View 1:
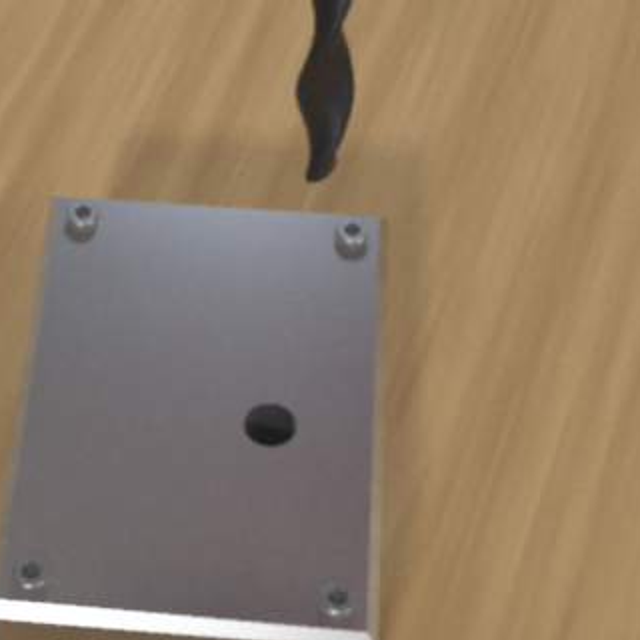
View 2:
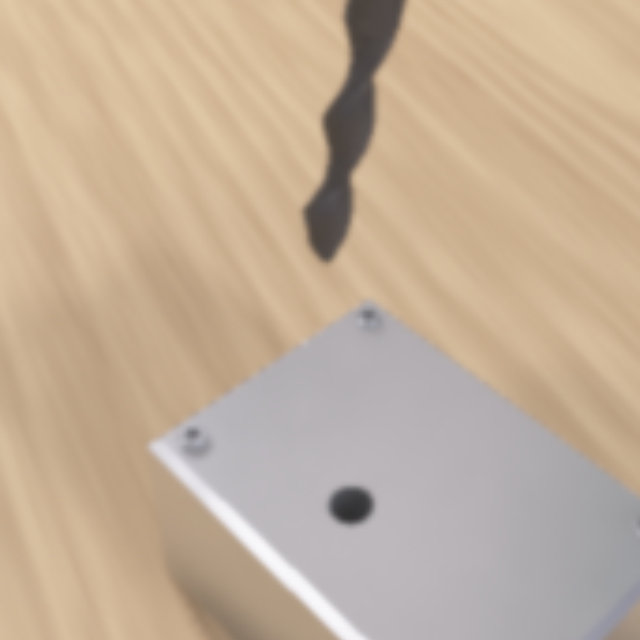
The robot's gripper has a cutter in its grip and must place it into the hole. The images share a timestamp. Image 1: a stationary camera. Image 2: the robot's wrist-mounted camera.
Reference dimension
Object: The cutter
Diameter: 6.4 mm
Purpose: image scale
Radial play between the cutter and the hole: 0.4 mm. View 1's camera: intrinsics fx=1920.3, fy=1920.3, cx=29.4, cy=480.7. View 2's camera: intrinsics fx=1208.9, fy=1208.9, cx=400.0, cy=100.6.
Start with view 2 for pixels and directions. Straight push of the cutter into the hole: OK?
No. Tilt the cutter's rear end 10 deg to the left and 7 deg away from the viewer, pivoting on its lower end. Move the cutter 3.6 mm to the right. Then push it straight in.
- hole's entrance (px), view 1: (270, 425)
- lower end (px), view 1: (321, 167)
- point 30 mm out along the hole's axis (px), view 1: (285, 281)
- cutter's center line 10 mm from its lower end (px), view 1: (324, 90)
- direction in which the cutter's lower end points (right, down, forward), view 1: [0.07, 0.72, 0.69]
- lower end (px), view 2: (320, 244)
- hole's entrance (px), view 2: (351, 505)
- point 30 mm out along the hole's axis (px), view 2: (349, 369)
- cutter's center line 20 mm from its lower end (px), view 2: (345, 132)
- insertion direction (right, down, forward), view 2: [-0.01, 0.82, 0.57]
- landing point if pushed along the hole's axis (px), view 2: (327, 504)
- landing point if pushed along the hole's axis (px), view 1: (288, 441)
